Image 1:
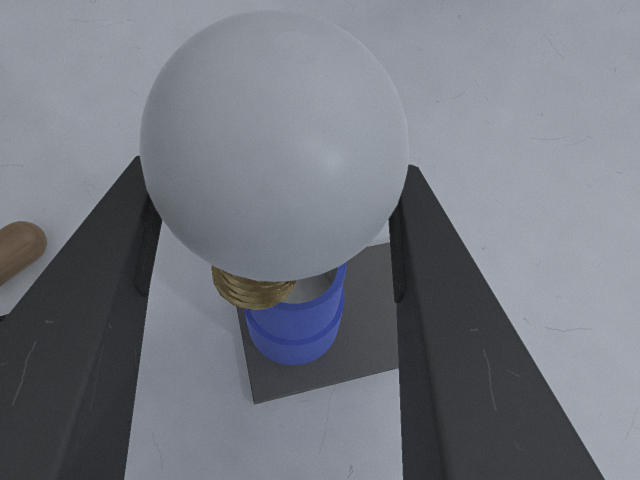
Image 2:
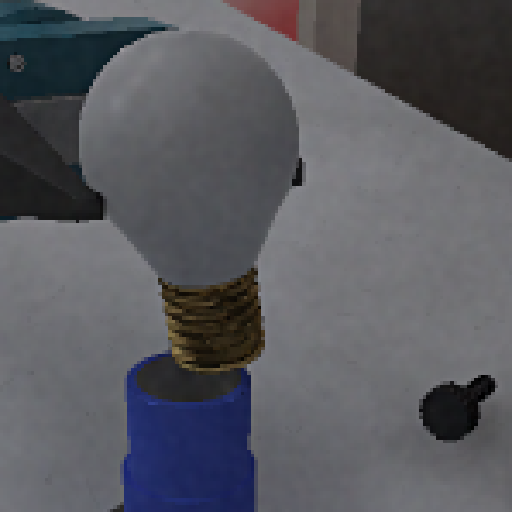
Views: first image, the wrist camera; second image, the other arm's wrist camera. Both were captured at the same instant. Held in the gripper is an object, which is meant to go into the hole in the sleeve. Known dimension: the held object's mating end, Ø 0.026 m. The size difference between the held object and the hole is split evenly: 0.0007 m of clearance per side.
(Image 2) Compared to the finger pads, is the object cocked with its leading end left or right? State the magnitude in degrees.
8 degrees right
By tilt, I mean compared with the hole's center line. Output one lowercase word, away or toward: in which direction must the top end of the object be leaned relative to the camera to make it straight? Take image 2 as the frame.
away
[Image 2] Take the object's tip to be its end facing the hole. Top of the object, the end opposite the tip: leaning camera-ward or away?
Camera-ward
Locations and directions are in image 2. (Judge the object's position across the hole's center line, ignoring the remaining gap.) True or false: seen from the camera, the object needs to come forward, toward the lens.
True
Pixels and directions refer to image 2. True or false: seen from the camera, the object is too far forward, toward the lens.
False
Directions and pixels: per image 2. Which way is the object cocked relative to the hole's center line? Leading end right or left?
right
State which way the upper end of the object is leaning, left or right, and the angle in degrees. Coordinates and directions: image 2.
Left, 7 degrees
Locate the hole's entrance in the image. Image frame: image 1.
(294, 262)
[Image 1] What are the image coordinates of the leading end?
(254, 271)
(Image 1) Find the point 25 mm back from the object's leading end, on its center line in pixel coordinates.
(262, 230)
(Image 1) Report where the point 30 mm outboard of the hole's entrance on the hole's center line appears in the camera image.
(295, 211)
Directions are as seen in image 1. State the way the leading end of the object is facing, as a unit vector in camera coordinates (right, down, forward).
[-0.21, 0.49, 0.85]
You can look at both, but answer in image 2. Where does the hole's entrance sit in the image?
(188, 377)
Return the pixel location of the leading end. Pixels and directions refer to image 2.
(218, 350)
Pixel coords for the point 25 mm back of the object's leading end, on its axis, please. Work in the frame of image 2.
(206, 266)
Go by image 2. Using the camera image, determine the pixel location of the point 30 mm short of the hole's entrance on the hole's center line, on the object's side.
(186, 269)
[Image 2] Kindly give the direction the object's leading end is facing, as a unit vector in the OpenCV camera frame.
[0.11, 0.84, 0.52]
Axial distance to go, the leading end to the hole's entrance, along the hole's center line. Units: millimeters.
2.7 mm
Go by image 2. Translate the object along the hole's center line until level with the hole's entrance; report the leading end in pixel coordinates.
(218, 360)
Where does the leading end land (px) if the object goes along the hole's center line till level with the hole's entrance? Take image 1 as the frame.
(255, 275)
